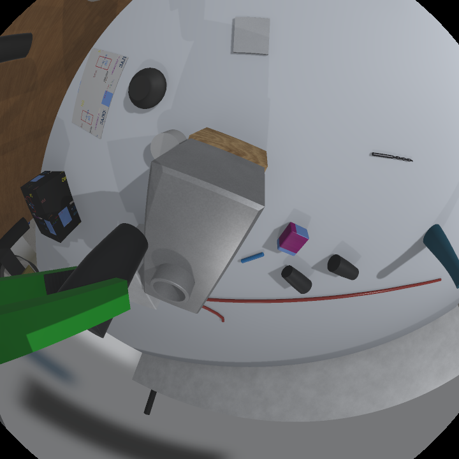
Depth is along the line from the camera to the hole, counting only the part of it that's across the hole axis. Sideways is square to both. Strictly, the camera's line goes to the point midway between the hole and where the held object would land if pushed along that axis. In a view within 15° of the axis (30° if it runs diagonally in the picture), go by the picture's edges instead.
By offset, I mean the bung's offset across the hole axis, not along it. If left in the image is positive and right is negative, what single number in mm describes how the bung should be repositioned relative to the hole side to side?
-28.2 mm
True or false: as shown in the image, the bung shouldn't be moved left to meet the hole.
True
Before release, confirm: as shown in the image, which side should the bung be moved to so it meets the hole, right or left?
Right
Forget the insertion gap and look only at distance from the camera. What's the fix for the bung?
Move it away from the camera.
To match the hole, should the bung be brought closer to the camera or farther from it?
Farther
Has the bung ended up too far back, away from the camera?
No
